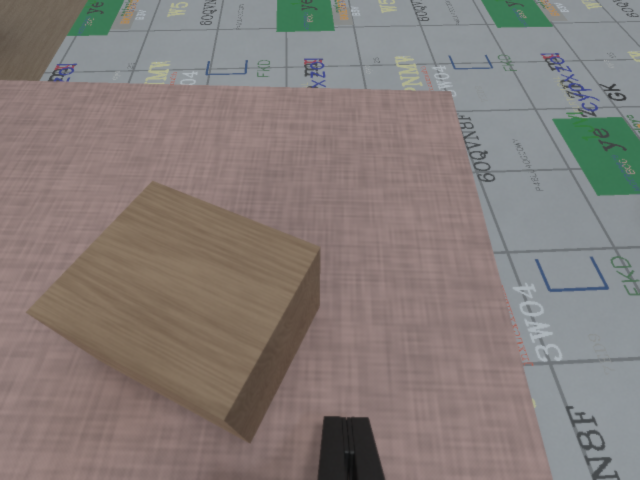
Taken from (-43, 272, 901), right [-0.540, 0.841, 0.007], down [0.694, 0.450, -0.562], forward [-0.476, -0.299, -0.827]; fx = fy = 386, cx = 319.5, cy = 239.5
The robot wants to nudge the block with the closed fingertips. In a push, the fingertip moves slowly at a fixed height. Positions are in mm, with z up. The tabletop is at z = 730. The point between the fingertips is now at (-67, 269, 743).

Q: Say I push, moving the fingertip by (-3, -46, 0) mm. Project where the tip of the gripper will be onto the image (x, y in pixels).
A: (253, 356)

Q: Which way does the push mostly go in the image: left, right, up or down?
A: left

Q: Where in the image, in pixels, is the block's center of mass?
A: (200, 309)

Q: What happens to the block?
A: It slides along with almost no turn.

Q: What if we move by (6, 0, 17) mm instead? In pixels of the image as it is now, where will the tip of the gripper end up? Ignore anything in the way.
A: (339, 440)

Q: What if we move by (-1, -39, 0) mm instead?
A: (262, 368)
